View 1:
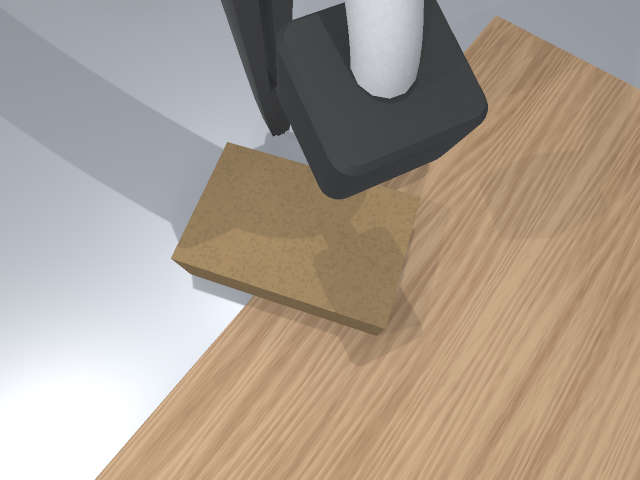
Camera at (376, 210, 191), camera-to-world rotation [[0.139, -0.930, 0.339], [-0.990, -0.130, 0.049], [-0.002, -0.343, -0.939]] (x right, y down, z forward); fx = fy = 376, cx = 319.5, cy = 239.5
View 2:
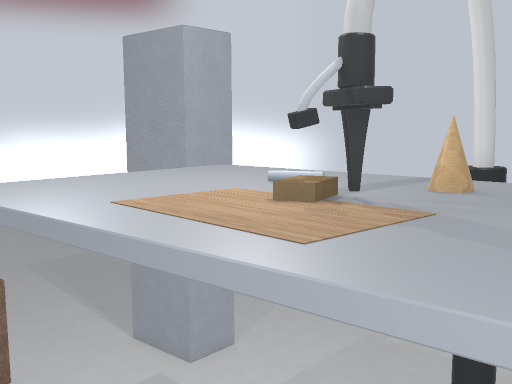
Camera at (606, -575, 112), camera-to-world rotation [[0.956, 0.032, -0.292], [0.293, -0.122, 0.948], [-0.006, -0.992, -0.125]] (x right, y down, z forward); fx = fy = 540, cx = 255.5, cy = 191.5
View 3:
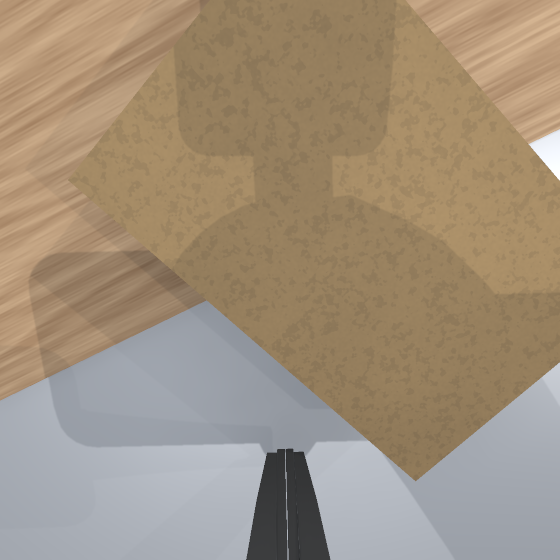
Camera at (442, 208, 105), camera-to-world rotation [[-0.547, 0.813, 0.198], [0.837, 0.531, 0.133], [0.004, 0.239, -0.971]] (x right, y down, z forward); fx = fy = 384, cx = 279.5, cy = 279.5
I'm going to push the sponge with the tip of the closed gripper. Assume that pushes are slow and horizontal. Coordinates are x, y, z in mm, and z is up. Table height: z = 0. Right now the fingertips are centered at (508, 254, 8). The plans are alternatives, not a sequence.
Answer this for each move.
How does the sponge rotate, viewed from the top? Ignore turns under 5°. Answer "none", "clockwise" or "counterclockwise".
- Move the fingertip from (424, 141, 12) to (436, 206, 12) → none
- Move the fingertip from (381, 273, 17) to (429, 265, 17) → clockwise
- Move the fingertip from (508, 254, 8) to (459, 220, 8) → clockwise
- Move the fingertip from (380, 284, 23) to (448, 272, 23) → clockwise
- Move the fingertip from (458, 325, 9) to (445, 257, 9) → none
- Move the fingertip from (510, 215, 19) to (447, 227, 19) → none
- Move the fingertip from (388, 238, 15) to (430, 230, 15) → none
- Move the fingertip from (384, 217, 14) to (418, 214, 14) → counterclockwise
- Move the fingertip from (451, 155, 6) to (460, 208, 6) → counterclockwise
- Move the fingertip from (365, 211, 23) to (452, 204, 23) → counterclockwise
